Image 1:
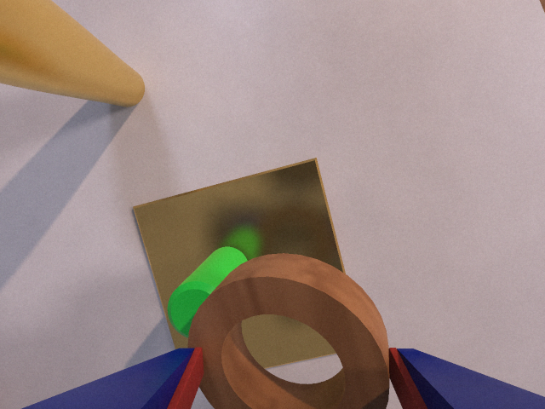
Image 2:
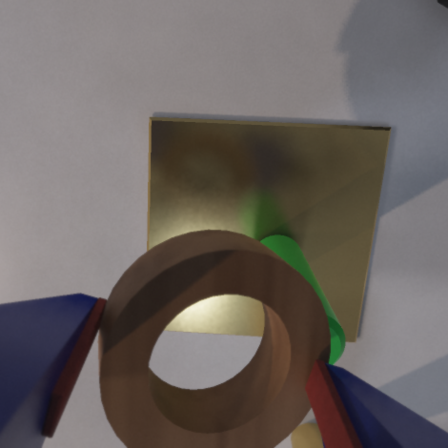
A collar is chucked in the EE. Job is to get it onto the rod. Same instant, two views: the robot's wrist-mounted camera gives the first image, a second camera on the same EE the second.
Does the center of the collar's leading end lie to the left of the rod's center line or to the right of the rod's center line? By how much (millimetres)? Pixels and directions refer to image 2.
left, 22.5 mm
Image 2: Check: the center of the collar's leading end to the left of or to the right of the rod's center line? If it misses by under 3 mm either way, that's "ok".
left
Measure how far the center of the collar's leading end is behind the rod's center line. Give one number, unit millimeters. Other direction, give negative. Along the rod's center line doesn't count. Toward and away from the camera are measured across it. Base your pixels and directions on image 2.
-15.0
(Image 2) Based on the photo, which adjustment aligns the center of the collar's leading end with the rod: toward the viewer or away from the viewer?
away
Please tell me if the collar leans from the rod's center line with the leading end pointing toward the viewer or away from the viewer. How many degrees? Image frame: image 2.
away, 2.2 degrees
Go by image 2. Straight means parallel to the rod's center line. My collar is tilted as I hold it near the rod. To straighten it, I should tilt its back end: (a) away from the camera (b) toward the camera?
a
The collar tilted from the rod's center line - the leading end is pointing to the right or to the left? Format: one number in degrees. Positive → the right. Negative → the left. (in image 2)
-16.2
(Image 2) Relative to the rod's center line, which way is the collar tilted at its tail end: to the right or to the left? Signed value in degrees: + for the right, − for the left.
16.2
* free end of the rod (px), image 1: [195, 313]
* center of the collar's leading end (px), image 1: [293, 336]
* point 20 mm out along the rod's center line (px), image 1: [168, 351]
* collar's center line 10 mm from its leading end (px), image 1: [282, 364]
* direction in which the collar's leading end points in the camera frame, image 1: [0.29, -0.27, 0.92]
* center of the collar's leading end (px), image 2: [204, 329]
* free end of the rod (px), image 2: [311, 347]
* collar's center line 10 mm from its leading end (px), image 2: [218, 358]
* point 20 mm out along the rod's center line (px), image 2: [339, 421]
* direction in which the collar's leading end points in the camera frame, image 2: [-0.22, -0.14, 0.97]
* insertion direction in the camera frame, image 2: [0.05, -0.24, 0.97]
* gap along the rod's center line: 7.7 mm
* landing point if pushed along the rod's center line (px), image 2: [204, 308]
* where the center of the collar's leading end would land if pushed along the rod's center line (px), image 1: [293, 323]
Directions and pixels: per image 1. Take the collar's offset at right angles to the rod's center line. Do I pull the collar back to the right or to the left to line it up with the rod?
left
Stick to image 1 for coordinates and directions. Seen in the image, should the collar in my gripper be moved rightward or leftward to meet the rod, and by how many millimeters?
Leftward, 26.1 mm
